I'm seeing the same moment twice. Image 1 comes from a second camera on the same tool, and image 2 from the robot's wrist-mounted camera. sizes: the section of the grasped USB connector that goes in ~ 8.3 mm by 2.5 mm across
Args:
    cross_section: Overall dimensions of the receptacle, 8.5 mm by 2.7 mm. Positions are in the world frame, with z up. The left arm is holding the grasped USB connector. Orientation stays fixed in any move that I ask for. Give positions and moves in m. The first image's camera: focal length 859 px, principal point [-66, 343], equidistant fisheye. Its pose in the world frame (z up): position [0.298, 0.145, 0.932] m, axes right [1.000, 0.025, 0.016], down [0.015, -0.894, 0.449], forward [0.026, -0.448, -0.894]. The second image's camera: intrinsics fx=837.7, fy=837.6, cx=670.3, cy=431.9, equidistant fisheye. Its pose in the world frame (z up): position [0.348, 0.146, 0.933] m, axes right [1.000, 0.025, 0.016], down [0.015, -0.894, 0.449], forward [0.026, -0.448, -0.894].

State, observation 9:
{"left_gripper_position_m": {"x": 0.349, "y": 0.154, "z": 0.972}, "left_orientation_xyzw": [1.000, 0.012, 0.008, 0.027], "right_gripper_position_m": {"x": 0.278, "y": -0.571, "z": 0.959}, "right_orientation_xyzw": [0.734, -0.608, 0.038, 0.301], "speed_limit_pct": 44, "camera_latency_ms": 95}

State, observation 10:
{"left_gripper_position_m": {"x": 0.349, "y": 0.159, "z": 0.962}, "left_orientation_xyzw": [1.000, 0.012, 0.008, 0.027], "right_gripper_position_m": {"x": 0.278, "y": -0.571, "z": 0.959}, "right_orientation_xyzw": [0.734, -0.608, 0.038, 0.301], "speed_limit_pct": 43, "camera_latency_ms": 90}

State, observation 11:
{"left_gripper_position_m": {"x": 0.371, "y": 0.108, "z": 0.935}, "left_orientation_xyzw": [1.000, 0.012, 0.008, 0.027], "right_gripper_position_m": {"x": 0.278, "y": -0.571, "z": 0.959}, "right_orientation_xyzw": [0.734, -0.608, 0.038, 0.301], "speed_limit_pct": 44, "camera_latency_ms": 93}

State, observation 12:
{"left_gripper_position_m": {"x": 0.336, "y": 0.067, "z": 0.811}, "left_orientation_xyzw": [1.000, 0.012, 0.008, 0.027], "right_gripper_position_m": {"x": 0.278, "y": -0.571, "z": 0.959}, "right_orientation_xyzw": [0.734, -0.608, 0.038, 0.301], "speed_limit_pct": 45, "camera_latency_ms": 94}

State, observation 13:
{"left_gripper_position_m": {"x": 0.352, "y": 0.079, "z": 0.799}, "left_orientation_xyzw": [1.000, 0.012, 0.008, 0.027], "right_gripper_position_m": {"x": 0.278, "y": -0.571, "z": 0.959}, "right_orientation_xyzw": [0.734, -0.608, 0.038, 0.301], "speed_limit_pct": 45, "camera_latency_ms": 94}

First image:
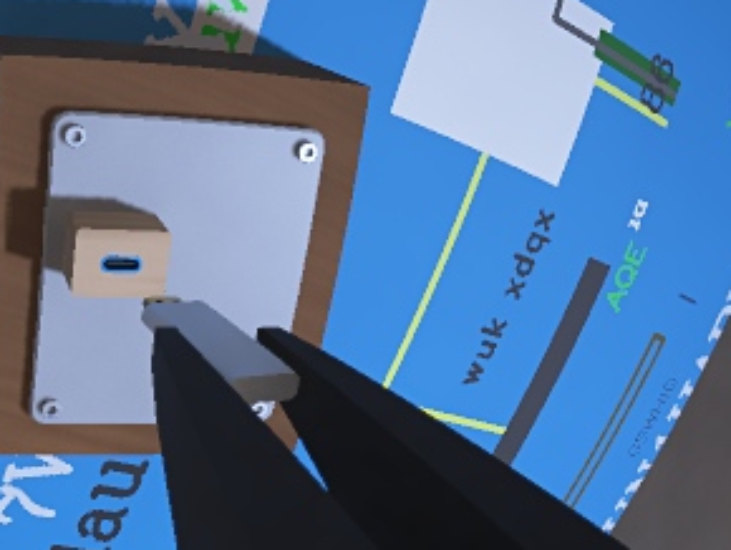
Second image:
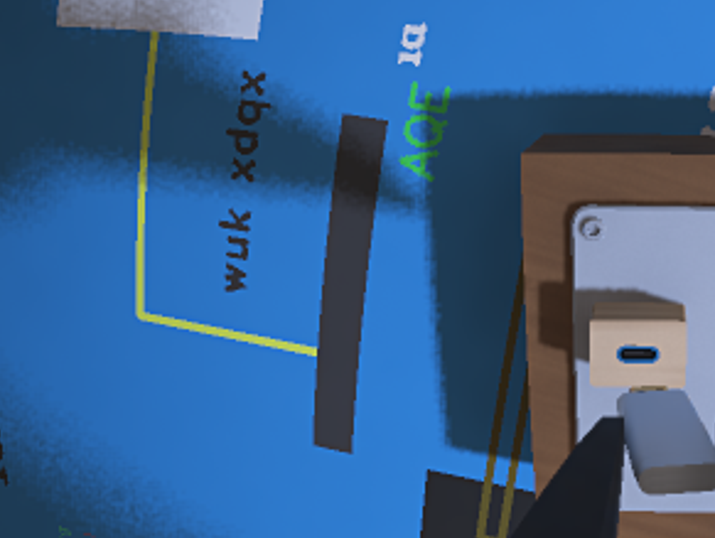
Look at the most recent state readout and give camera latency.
94 ms
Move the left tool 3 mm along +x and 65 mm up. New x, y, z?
{"x": 0.355, "y": 0.079, "z": 0.864}
